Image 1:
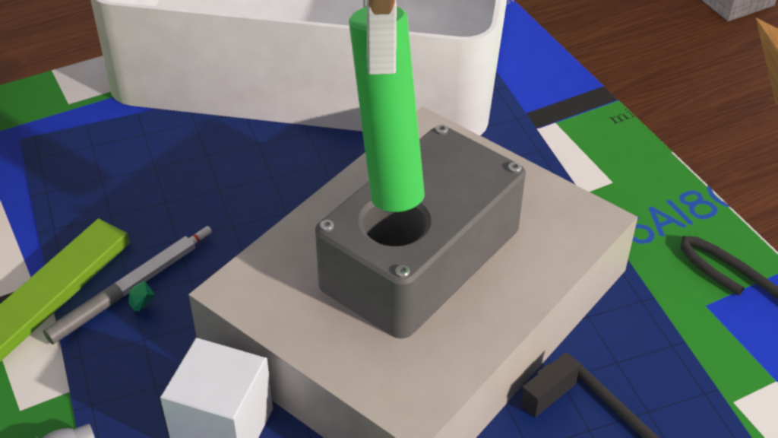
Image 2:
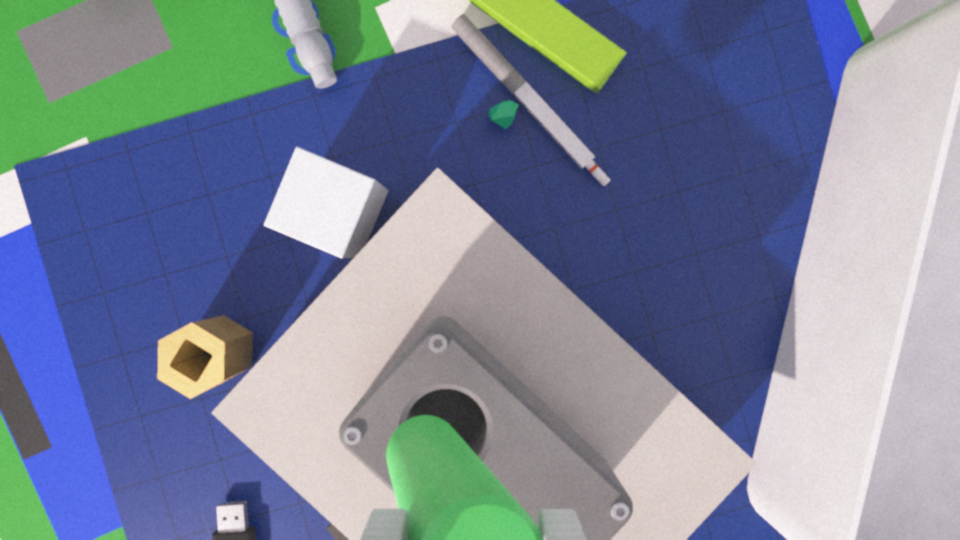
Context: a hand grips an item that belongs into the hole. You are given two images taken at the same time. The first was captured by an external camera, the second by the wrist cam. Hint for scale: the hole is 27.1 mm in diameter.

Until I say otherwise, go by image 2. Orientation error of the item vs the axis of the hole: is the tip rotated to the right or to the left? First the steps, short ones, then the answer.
Tip at [423, 452]
50 mm back along its center line: [451, 505]
If it were straight, that would be at [403, 529]
The difference has a component of 41.8 px to the right
At about 4.71 px/mm, that's 41.8 / 4.71 = 8.9 mm
Its tail end leans asin(8.9 / 50) = 10° that way, so its tip points to the left
Answer: left
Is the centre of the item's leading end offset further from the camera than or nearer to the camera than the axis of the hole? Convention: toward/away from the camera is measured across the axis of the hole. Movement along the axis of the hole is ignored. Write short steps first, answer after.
Image 2: tip at [423, 452], hole at [445, 431]
Image 1: tip at [398, 198], hole at [394, 220]
Let g be the gap along the axis, d the offset away from image 2's camera, and s the offset to the right in image 2
s ≈ -5.4 mm
In image 2 it looks 6.8 mm out along the axis: 0.29 g + 0.96 d + 0.04 s = 6.8
In image 1 it looks 8.7 mm out along the axis: 0.7 g - 0.09 d + 0.71 s = 8.7
Solving: g = 18.1 mm, d = 1.8 mm
Answer: further
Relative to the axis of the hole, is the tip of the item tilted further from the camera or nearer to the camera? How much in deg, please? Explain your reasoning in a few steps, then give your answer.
Tip at [423, 452]
50 mm back along its center line: [451, 505]
If it were straight, that would be at [403, 529]
The difference has a component of 30.5 px nearer to the camera
At about 4.68 px/mm, that's 30.5 / 4.68 = 6.5 mm
Its tail end leans asin(6.5 / 50) = 7° that way, so its tip points further from the camera
Answer: 7° further
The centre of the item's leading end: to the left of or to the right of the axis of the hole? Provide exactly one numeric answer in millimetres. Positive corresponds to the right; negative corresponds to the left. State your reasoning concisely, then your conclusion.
Tip at [423, 452], hole at [445, 431]
Gap along the axis ≈ 18.1 mm
Pushed straight in, it lands at [428, 433]
Its miss has a component of 16.5 px to the left
Scale that way ≈ 3.07 px/mm
Offset = 16.5 / 3.07 = 5.4 mm
Answer: -5.4
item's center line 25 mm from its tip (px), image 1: [392, 146]
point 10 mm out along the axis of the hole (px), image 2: [444, 441]
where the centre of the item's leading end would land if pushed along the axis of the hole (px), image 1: [397, 229]
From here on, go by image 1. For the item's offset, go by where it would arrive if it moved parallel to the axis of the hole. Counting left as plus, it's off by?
-1.2 mm
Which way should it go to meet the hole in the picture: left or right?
Left
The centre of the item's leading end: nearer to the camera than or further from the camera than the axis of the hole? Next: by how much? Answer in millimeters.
5.6 mm nearer
